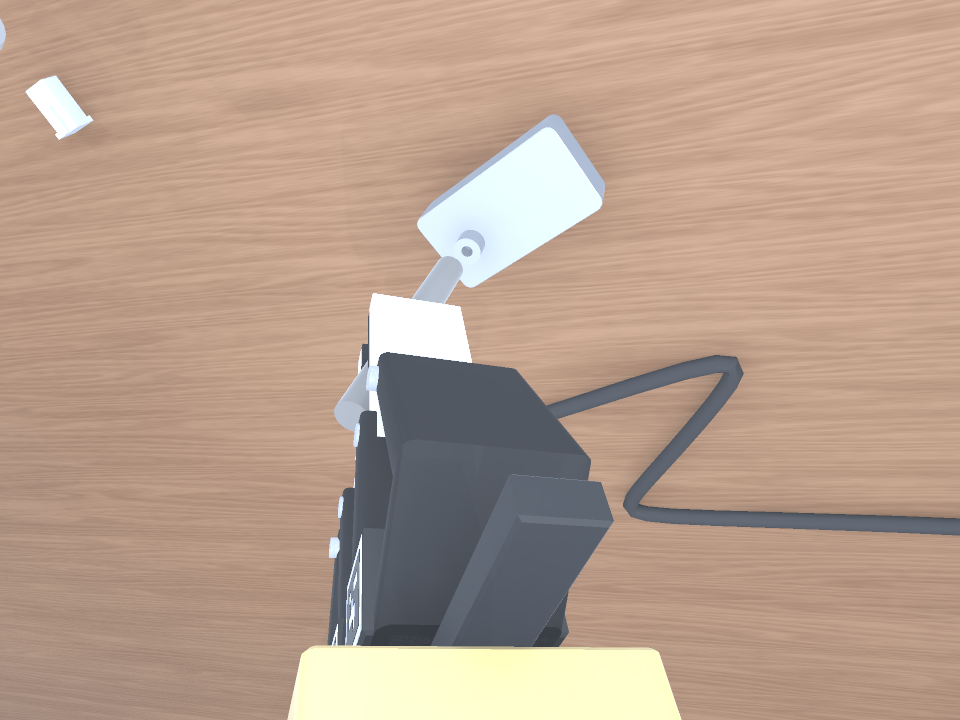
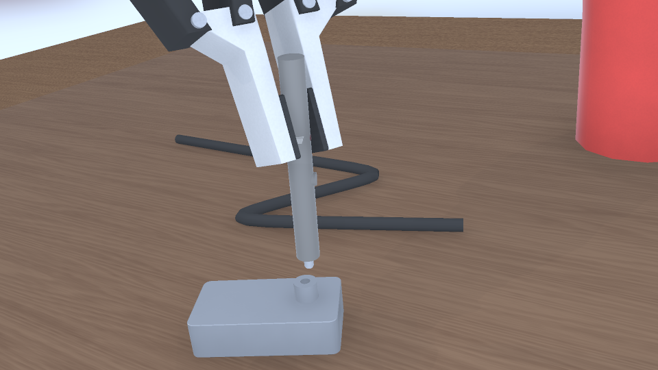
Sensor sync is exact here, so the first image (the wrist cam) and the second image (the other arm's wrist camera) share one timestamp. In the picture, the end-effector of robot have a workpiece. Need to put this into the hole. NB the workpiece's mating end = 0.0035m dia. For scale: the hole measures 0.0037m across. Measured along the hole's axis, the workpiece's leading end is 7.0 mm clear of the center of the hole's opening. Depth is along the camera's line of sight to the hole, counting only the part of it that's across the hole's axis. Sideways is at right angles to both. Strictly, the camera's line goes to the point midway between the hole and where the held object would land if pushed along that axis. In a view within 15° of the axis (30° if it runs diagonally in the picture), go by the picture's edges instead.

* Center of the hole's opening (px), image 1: x=466, y=251
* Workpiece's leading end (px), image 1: x=454, y=262
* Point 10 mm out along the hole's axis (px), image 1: x=459, y=265
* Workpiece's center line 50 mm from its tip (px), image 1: x=398, y=346
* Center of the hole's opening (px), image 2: x=305, y=281
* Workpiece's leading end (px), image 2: x=309, y=266
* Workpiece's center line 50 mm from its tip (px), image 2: x=298, y=141
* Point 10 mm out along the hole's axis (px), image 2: x=302, y=258
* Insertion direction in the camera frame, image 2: [0.08, 0.91, 0.41]
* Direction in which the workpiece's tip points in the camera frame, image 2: [0.06, 0.90, 0.44]
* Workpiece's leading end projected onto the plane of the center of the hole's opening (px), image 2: x=311, y=282
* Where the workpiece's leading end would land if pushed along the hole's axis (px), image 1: x=459, y=252

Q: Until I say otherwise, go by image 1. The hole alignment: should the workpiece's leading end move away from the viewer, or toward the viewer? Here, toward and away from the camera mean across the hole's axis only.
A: Toward

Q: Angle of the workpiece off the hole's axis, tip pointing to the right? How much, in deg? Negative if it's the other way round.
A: 2

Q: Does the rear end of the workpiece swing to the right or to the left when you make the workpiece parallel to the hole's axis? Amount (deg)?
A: Right, 2°
